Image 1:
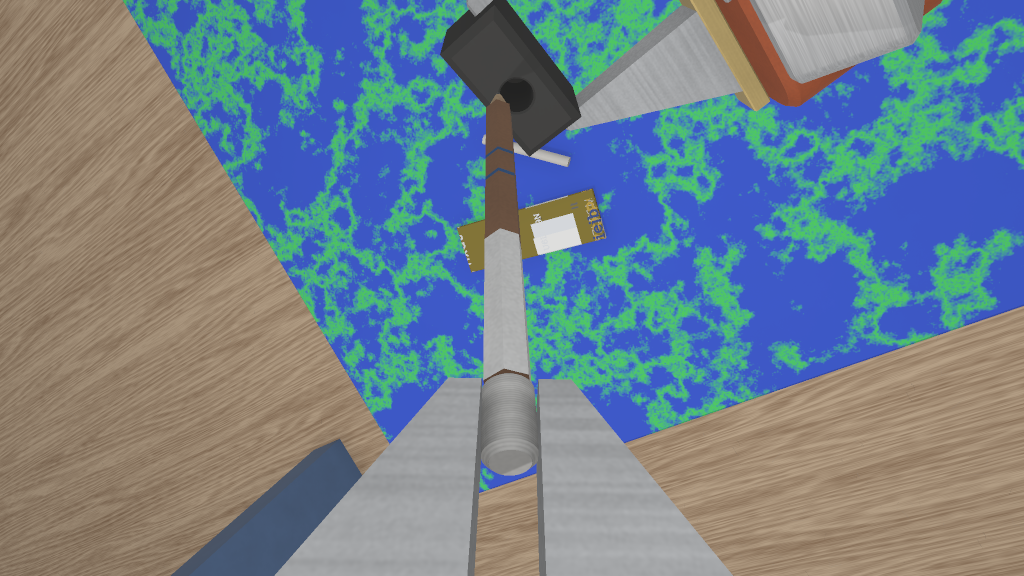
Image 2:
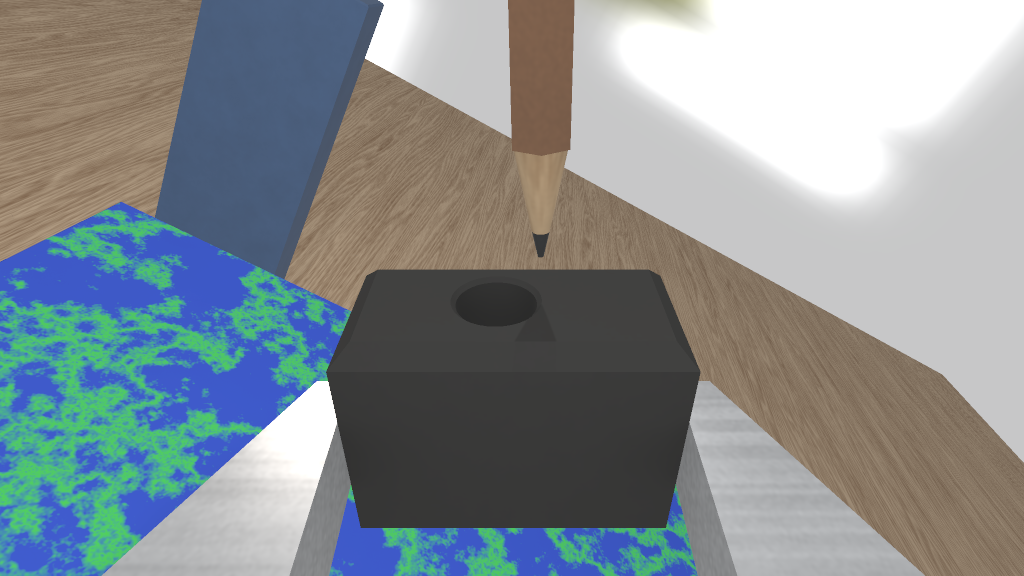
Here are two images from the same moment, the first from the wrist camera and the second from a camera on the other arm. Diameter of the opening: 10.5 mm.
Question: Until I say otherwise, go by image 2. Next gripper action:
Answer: Shift the grasped pencil 5.6 mm to the left and 2.7 mm nearer to the camera. Then push it straight in.
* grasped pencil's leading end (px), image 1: (498, 93)
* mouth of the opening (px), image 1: (516, 96)
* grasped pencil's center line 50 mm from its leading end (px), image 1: (500, 172)
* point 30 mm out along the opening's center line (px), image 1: (519, 135)
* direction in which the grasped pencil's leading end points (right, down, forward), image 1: [-0.03, -0.63, 0.78]
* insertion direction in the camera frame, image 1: [-0.02, -0.61, 0.79]
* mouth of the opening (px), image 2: (496, 299)
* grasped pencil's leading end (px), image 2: (540, 256)
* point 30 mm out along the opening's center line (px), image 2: (491, 49)
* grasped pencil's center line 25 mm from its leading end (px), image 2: (540, 45)
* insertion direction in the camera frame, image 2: [0.00, 0.85, 0.53]
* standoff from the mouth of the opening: 4.9 mm
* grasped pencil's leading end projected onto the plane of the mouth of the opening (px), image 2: (539, 289)
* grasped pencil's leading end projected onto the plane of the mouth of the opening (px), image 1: (498, 87)

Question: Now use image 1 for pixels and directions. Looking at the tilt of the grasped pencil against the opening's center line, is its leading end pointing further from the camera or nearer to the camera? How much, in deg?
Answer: nearer, 1°

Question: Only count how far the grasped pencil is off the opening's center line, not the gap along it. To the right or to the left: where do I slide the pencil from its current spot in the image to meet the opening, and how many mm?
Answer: To the right, 5.5 mm

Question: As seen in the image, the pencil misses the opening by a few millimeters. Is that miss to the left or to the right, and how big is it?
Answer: To the left, 5.5 mm
